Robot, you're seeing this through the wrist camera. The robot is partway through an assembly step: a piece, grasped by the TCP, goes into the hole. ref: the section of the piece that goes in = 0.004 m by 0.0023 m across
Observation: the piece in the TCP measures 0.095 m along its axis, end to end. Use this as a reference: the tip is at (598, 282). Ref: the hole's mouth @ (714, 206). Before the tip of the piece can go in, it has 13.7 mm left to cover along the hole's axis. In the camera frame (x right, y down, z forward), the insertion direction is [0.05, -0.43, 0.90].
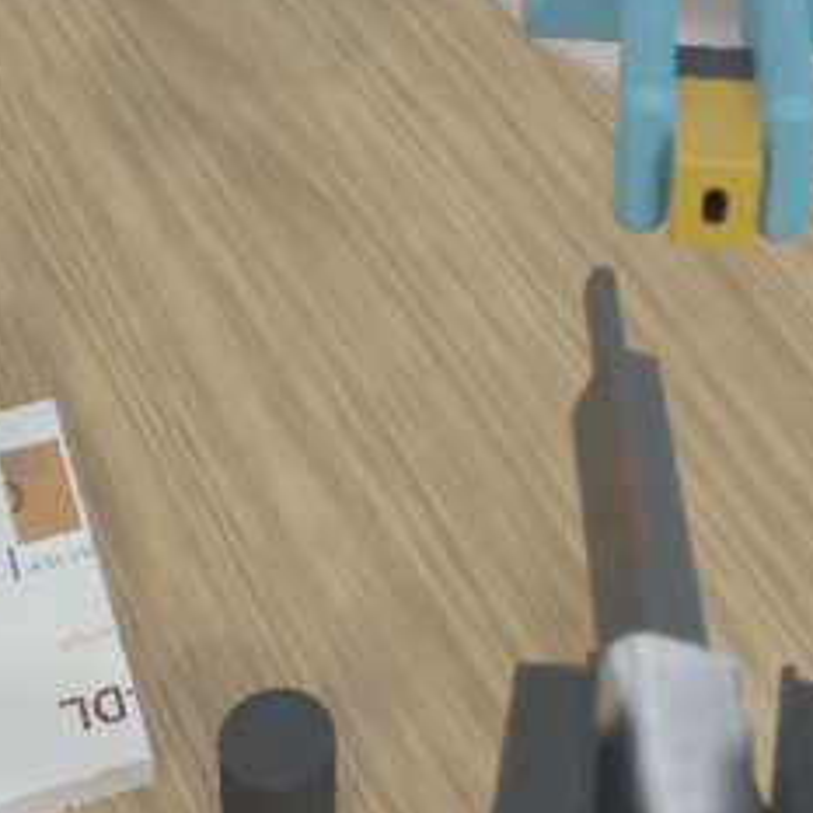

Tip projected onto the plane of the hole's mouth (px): (603, 196)
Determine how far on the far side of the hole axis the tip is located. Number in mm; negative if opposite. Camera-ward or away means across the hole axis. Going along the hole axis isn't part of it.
-0.8
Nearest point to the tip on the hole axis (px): (717, 292)
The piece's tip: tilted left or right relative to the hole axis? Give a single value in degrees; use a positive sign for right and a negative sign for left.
-7
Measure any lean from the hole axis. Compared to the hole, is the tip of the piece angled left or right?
Left.
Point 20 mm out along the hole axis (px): (718, 336)
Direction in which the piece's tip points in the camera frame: [-0.07, -0.44, 0.89]
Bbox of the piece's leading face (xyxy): [582, 264, 615, 300]
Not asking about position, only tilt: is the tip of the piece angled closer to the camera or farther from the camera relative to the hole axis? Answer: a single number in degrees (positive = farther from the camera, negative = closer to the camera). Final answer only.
-1
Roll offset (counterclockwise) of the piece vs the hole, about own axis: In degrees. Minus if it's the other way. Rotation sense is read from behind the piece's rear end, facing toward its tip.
-20
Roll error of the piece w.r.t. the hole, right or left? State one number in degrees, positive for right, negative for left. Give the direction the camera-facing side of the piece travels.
20
